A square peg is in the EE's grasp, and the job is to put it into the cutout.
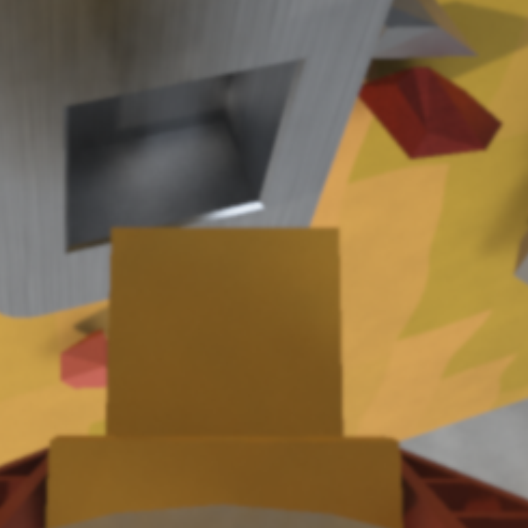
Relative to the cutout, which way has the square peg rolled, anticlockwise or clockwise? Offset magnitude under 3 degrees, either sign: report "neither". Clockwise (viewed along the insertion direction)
anticlockwise
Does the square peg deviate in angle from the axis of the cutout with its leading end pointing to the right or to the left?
right
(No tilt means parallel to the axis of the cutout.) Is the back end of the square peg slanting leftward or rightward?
It slants leftward.
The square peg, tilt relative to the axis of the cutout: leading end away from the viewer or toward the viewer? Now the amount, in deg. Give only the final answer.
3.4 degrees toward
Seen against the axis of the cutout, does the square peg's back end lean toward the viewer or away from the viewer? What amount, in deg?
3.4 degrees away
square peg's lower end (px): [224, 271]
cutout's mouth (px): [176, 163]
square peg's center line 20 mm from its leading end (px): [224, 376]
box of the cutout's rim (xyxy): [69, 62, 300, 250]
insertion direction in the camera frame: [-0.33, -0.89, 0.31]
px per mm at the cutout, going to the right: 5.2
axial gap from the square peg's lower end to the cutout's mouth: 26.4 mm
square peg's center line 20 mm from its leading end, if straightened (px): [262, 365]
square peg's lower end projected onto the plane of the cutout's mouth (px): [178, 157]
